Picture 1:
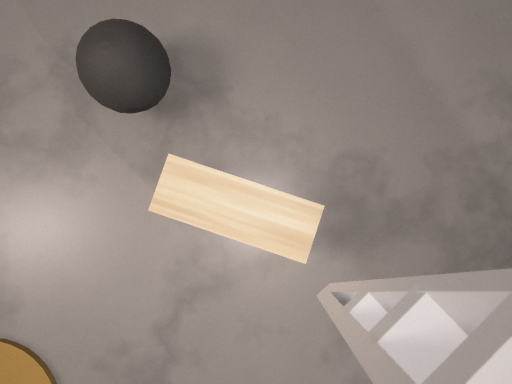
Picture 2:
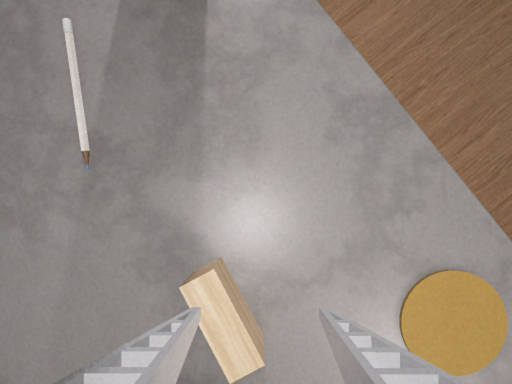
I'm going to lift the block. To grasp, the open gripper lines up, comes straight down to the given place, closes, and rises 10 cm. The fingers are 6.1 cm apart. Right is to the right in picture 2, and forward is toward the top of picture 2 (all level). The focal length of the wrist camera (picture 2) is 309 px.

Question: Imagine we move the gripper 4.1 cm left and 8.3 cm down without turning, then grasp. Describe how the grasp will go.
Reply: It slips out as the fingers close.

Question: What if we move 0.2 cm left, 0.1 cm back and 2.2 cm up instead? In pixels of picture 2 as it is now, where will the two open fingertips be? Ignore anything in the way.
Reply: [186, 332] and [323, 332]

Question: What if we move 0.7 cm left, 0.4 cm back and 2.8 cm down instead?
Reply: [198, 302] and [299, 302]

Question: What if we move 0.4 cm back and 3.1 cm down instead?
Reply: [210, 300] and [309, 300]

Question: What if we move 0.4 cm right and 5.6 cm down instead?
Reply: [221, 282] and [309, 282]

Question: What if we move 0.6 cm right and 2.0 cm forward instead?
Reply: [213, 272] and [331, 272]

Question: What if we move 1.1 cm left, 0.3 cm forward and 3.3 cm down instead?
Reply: [193, 288] and [291, 288]

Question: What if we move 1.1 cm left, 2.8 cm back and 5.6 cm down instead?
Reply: [200, 321] and [287, 321]
